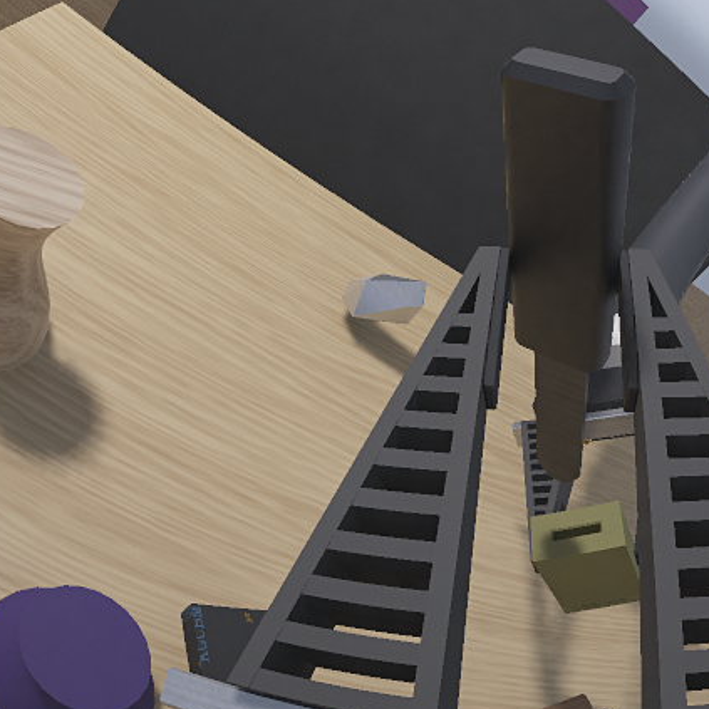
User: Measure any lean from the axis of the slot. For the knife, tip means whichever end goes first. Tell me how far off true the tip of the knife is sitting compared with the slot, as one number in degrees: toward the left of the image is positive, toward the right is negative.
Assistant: 10.9°
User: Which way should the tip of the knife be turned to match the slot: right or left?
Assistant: Right
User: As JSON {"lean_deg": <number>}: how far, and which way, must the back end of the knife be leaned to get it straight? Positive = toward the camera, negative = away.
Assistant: {"lean_deg": -12.8}
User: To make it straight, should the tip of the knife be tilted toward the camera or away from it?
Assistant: The tip should be tilted 12.8° toward the camera.
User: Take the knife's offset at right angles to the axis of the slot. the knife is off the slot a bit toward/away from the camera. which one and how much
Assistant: away, 7.8 mm
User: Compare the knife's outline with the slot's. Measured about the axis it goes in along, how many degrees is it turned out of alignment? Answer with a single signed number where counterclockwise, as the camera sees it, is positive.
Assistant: -31.9 degrees
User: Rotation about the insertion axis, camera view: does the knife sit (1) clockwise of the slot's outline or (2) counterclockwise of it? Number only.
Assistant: 1
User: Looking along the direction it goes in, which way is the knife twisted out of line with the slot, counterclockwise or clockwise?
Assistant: It's twisted 31.9° clockwise out of line.
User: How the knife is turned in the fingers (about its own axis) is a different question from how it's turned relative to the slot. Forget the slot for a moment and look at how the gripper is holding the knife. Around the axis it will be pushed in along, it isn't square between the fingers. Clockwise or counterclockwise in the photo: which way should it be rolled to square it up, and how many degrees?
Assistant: counterclockwise, 25.9 degrees
